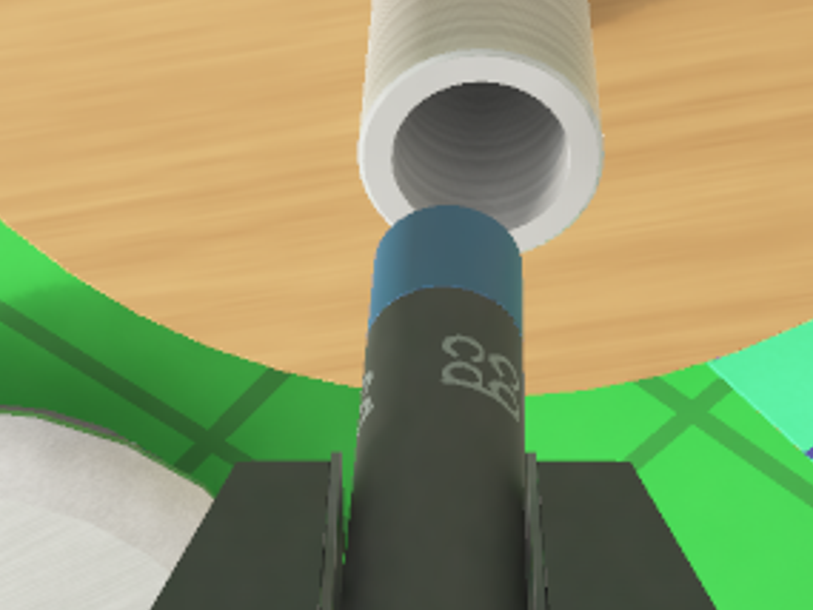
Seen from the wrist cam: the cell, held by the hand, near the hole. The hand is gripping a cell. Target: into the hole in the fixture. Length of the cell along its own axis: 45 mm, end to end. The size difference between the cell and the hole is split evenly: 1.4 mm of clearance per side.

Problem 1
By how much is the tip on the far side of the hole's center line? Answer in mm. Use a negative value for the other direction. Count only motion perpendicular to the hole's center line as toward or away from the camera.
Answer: 2.7
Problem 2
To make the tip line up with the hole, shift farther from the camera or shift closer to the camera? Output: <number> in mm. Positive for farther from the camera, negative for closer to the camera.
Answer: -2.7
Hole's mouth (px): (480, 160)
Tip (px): (448, 264)
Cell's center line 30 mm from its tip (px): (436, 558)
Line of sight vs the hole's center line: 31°
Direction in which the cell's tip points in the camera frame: [0.03, -0.54, 0.84]
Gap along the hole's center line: 9.9 mm
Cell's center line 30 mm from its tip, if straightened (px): (442, 558)
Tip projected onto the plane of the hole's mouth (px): (449, 189)
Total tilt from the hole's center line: 1°
